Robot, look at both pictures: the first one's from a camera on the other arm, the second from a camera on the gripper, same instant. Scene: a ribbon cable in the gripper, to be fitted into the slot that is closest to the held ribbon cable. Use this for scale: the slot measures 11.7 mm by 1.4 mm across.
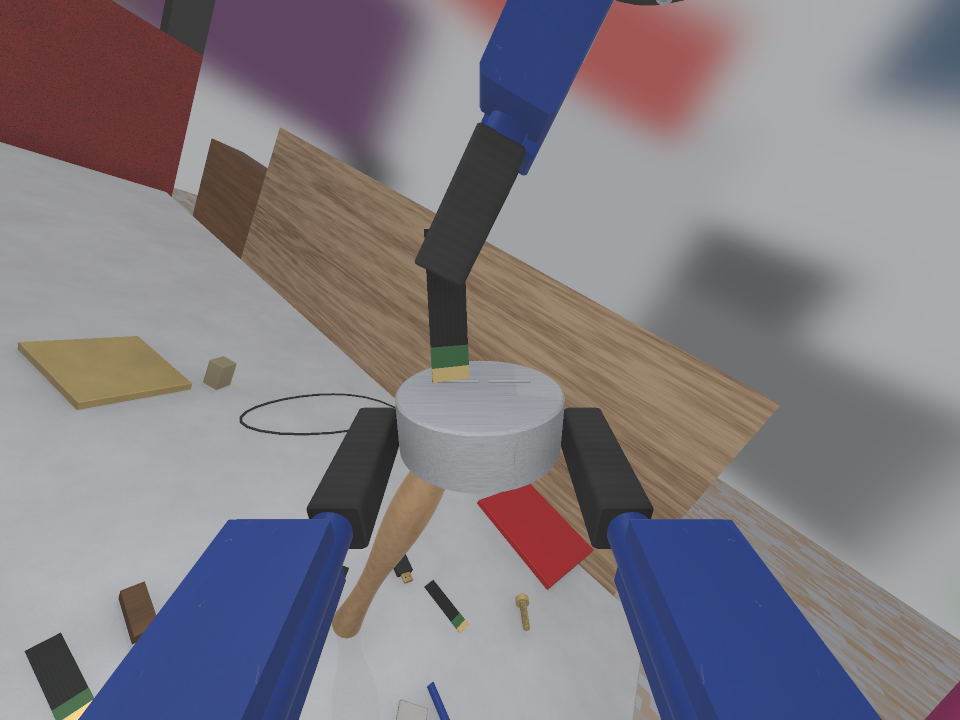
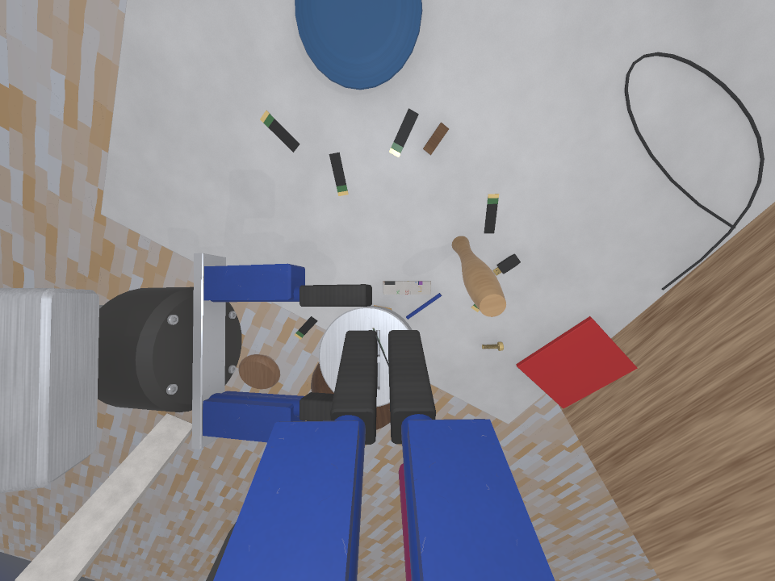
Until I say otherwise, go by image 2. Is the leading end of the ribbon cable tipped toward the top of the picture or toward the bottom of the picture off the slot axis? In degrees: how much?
2° down
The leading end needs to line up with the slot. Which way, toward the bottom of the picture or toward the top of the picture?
Down
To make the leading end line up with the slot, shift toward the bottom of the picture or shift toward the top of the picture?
Down
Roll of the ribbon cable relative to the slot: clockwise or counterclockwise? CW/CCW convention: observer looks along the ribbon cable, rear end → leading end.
Counterclockwise
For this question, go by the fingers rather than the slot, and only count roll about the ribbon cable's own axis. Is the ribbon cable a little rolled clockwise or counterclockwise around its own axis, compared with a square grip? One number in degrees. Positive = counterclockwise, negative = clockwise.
23
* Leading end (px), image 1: [451, 380]
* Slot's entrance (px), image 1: [458, 381]
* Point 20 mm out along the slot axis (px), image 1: [456, 313]
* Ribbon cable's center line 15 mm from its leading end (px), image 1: [448, 328]
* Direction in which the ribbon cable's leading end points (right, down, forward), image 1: [0.03, 0.98, 0.17]
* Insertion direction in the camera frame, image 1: [0.00, 0.94, 0.35]
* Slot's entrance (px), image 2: [377, 343]
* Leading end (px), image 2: [377, 339]
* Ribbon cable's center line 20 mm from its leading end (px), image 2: [380, 344]
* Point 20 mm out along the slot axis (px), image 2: [370, 351]
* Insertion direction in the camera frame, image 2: [0.11, 0.03, 0.99]
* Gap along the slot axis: 0.4 mm
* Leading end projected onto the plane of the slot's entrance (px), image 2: [378, 338]
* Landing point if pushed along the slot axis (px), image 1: [451, 381]
